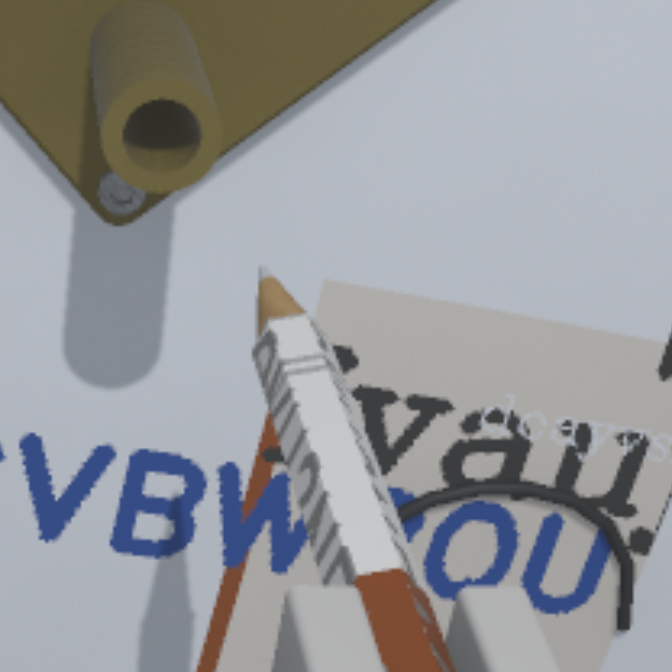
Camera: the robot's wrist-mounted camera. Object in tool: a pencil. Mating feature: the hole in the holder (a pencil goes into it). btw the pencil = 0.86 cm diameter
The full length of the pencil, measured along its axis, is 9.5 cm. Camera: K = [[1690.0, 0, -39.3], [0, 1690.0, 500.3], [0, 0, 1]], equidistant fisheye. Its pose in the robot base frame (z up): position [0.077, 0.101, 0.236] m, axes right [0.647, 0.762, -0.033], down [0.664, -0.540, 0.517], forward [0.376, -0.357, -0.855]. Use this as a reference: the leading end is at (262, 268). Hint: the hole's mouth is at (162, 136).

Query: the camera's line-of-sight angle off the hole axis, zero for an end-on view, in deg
19°

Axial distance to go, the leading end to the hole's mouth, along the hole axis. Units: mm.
11.2 mm

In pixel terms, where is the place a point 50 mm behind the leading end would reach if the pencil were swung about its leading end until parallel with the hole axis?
(328, 485)

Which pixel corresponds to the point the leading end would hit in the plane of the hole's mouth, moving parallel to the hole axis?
(250, 232)

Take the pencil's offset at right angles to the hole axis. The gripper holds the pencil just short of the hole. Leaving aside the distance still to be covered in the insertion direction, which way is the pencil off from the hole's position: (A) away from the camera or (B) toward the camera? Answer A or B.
A

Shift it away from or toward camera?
Toward

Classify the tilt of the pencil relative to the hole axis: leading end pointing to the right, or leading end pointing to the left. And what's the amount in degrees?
left, 1°

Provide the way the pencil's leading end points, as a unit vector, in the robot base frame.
[-0.07, 0.00, -1.00]

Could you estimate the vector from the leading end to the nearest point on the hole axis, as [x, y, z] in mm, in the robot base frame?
[-16.9, -0.9, 0.0]

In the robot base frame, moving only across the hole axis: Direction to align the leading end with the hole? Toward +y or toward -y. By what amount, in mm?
-y, 0.9 mm

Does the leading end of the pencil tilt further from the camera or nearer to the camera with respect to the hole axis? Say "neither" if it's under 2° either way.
nearer

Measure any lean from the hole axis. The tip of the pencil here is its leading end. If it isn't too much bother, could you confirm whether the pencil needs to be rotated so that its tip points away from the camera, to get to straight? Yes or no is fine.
Yes
